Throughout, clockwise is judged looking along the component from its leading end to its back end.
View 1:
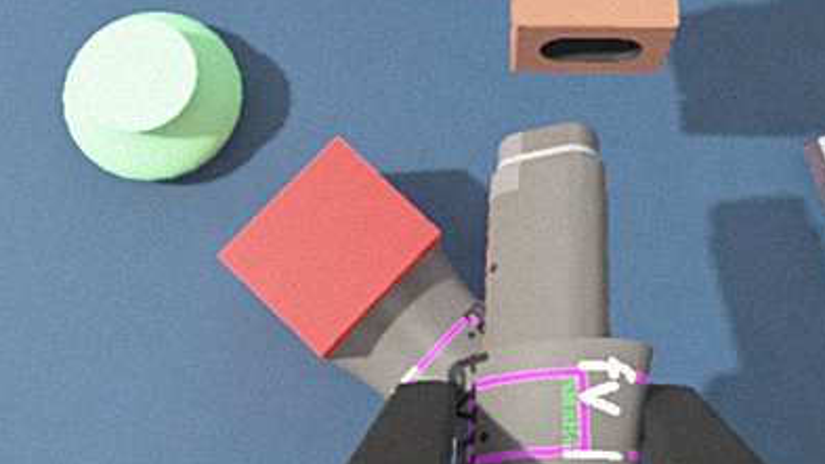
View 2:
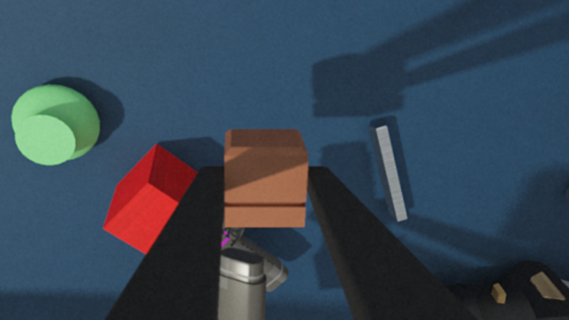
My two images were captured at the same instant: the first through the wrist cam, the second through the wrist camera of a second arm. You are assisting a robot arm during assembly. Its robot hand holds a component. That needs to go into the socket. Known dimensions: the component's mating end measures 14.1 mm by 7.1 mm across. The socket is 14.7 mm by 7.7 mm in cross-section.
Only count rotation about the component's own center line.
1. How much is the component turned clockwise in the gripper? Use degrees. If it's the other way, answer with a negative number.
25.8
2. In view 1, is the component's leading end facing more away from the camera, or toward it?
away
